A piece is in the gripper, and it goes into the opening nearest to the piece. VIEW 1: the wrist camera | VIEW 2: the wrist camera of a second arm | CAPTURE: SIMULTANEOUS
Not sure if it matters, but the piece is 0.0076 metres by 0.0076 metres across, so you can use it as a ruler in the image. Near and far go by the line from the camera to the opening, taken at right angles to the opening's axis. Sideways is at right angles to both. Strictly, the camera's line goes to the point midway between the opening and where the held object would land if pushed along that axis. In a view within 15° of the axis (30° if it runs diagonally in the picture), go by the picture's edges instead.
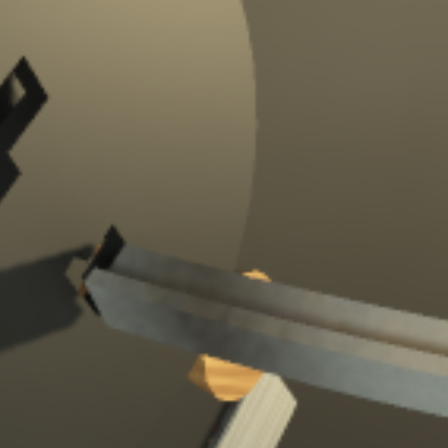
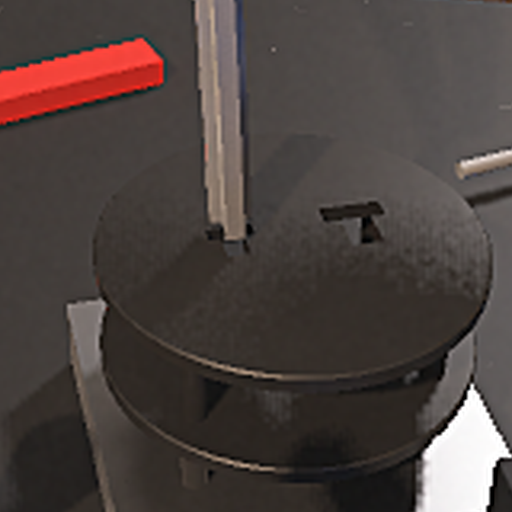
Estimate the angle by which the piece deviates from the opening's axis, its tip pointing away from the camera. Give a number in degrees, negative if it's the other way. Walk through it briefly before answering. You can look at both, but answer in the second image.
If it were straight, the piece would be seen about 54° from end-on
It's seen about 51° from end-on
Its tail end leans 54 - 51 = 3° towards the camera, so its tip points away from the camera
Final answer: +3

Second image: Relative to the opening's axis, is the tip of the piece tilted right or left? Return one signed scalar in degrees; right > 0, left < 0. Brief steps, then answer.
Tip at (232, 227)
30 mm back along its center line: (225, 89)
If it were straight, that would be at (233, 84)
The difference has a component of 8.0 px left
At about 5.96 px/mm, that's 8.0 / 5.96 = 1.3 mm
Its tail end leans asin(1.3 / 30) = 2° that way, so its tip points right
Final answer: +2

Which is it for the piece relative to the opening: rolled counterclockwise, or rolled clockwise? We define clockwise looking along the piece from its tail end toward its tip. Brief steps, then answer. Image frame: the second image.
Across its tip, its midline runs from (211, 229) to (253, 224)
Matched to the opening, that would run from (212, 231) to (252, 223)
So it's rolled about 6° clockwise
Final answer: clockwise

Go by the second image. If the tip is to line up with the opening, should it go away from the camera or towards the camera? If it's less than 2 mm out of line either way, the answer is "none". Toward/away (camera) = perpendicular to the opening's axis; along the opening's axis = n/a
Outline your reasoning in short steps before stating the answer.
The second image: tip at (232, 227), opening at (233, 241)
The first image: tip at (111, 278), opening at (101, 265)
Let g be the gap along the axis, d the offset away from the second image's camera, and s the offset to the right in the second image
s ≈ -0.2 mm
In the second image it looks 2.5 mm out along the axis: 0.8 g + 0.6 d = 2.5
In the first image it looks 1.4 mm out along the axis: 0.8 g - 0.39 d - 0.46 s = 1.4
Solving: g = 2.2 mm, d = 1.2 mm
Final answer: none
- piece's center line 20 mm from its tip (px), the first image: (274, 323)
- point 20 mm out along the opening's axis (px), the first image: (254, 309)
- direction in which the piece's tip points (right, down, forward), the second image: [0.11, 0.71, 0.70]
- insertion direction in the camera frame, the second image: [0.06, 0.74, 0.67]
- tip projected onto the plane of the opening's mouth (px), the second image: (232, 237)
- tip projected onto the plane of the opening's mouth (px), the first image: (95, 273)

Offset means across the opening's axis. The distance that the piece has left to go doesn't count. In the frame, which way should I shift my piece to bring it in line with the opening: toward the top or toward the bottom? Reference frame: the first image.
top
